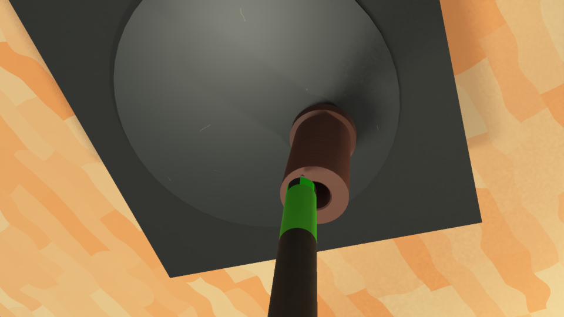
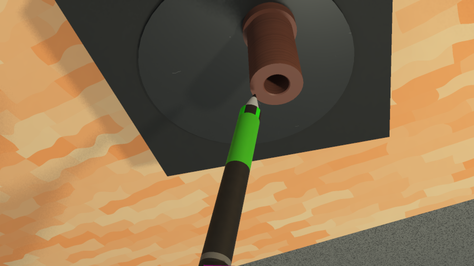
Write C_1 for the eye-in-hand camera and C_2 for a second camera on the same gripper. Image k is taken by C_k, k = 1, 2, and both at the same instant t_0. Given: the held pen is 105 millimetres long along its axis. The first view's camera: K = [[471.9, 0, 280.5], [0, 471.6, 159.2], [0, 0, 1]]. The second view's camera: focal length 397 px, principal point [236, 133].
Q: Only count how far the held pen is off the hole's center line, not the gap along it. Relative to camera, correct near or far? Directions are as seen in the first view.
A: Far
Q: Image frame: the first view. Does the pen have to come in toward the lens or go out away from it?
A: out
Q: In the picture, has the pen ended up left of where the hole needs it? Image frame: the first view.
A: Yes
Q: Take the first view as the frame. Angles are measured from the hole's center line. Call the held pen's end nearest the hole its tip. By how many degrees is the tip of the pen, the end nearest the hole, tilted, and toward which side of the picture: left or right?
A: 2.9° to the left
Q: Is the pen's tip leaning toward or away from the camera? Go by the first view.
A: It's leaning away from the camera.
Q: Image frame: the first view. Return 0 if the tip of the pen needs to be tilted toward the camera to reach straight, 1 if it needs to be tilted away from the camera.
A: 0
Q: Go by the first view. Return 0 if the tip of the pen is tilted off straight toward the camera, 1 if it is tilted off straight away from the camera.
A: 1
